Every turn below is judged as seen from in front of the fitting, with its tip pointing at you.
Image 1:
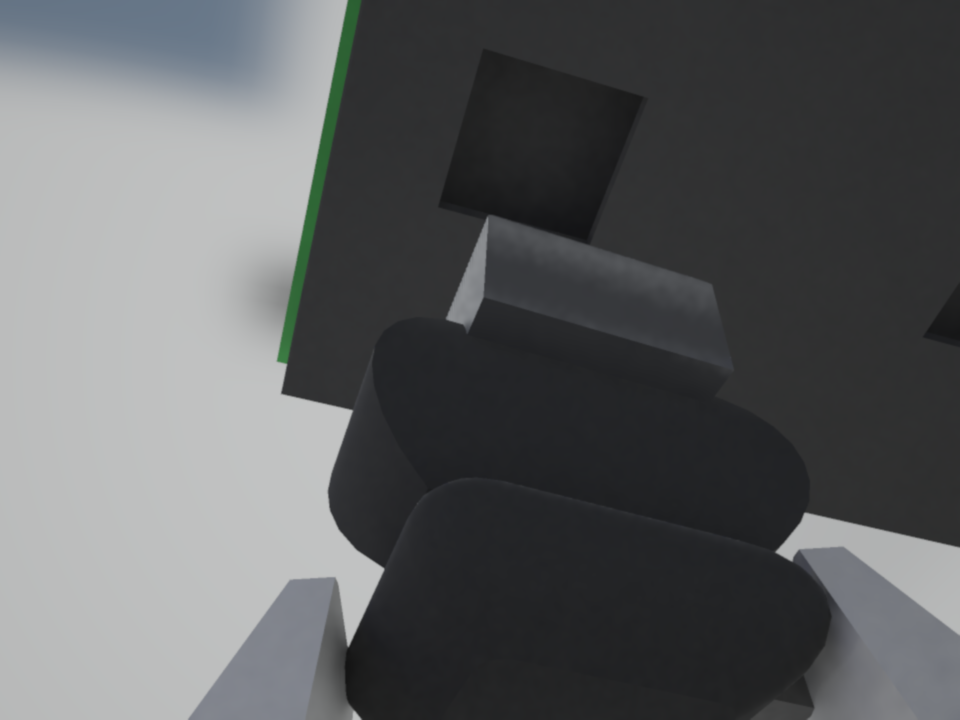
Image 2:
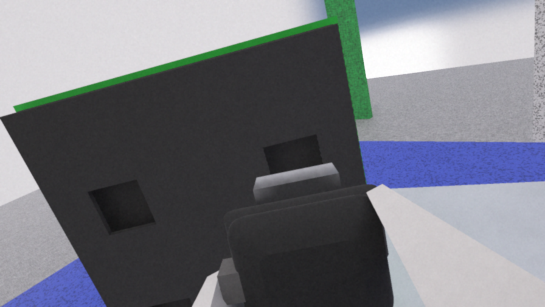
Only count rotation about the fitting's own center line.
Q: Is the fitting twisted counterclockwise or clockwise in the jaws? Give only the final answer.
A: Counterclockwise

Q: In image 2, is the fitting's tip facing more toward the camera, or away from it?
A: Away

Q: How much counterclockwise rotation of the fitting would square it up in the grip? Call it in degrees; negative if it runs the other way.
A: -20
